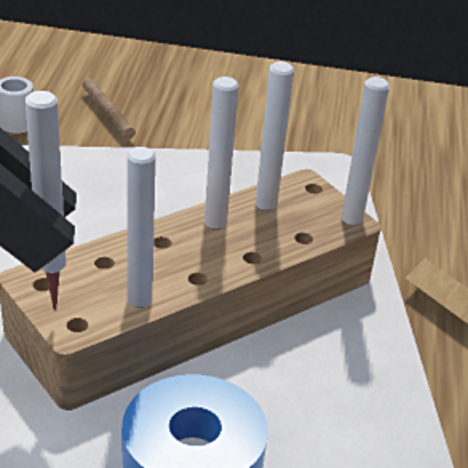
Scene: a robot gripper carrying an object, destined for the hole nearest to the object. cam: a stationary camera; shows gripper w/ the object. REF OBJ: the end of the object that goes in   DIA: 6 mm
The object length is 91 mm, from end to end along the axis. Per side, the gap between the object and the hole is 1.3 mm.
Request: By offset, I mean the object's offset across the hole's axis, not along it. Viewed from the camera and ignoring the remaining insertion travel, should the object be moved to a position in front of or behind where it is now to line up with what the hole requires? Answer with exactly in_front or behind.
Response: in_front

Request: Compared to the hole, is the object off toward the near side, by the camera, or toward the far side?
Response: Toward the far side, 1.9 mm.

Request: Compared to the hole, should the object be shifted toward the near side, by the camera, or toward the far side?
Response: Toward the near side, 1.9 mm.

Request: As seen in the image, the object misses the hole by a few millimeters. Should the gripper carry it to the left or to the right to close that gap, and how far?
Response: To the right, 8.1 mm

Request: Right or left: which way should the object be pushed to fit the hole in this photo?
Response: It should be pushed to the right.
